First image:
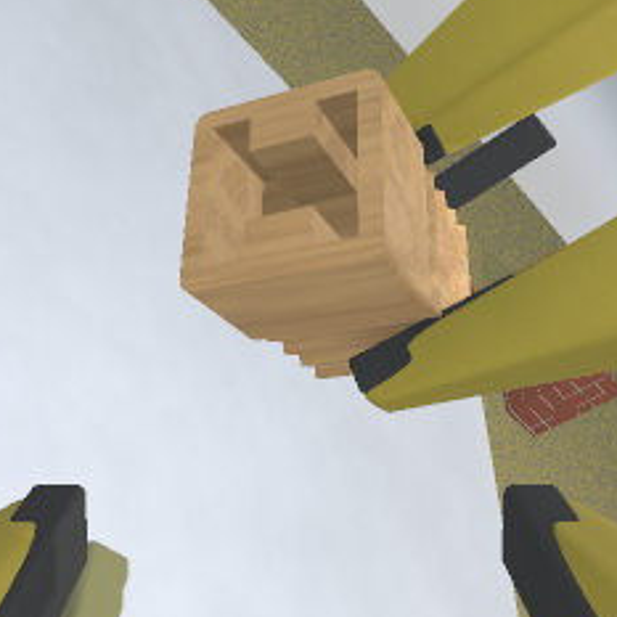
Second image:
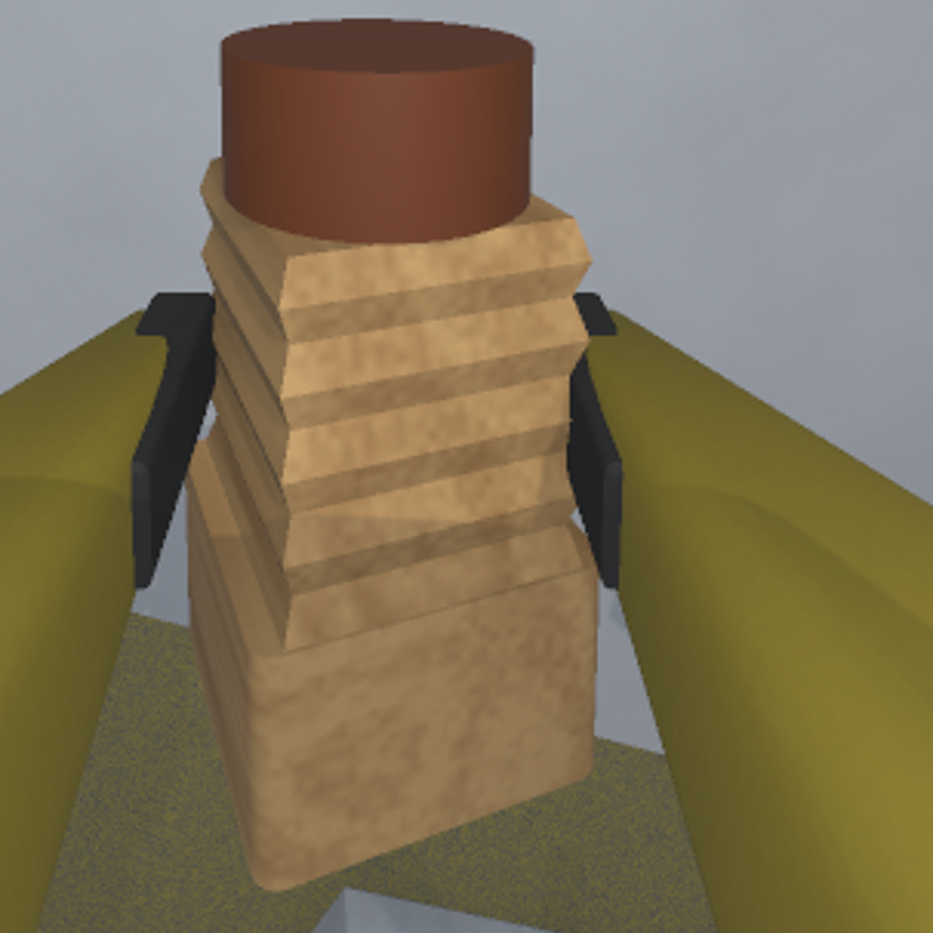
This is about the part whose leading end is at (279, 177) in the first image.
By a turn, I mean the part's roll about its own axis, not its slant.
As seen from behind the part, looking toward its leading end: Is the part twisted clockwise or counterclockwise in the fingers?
Counterclockwise
